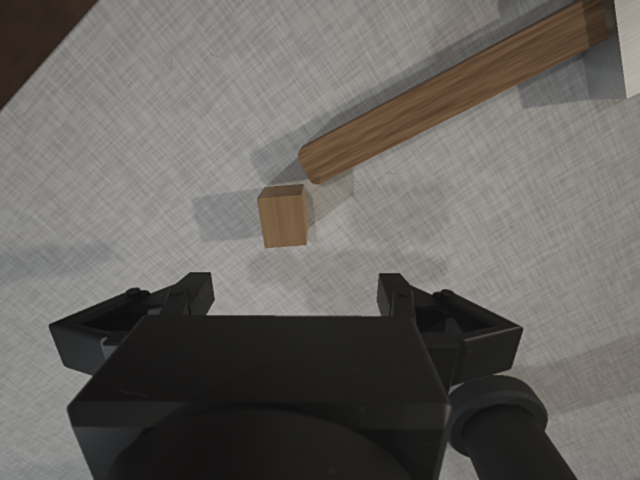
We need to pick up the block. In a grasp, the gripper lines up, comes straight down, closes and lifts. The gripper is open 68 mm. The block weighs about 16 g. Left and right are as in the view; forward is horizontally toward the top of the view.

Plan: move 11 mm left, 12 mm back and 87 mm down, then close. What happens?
It's held firmly, and lifts cleanly.

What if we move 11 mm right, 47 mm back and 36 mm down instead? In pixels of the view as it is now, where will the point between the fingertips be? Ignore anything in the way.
(321, 326)

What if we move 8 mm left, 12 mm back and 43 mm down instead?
(287, 265)

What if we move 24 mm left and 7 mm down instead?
(242, 278)

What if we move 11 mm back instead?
(296, 309)

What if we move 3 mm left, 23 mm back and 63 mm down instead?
(298, 266)

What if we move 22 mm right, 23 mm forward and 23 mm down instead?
(346, 215)

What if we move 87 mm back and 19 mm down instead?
(302, 401)

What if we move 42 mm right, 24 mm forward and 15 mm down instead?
(393, 221)
